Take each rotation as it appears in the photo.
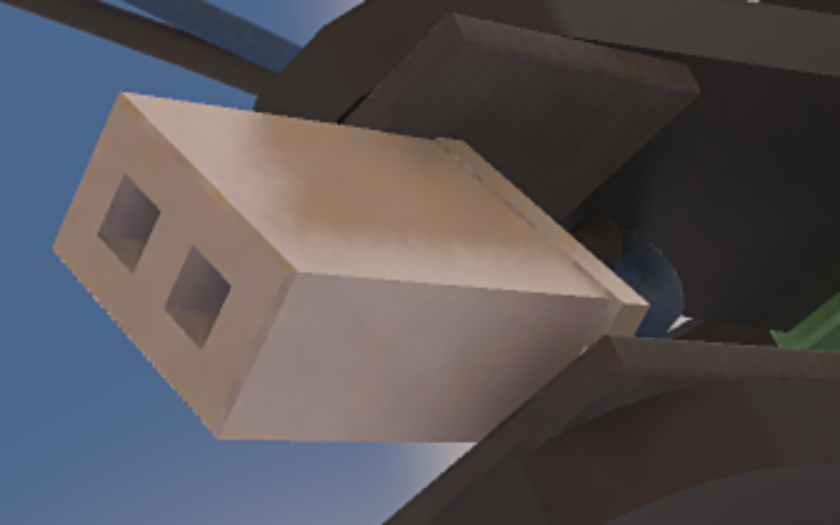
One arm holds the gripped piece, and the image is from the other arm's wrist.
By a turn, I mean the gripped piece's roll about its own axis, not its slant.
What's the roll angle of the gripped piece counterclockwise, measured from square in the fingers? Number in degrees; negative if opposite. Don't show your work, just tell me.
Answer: 22
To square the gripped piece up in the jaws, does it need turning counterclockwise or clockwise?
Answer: Clockwise
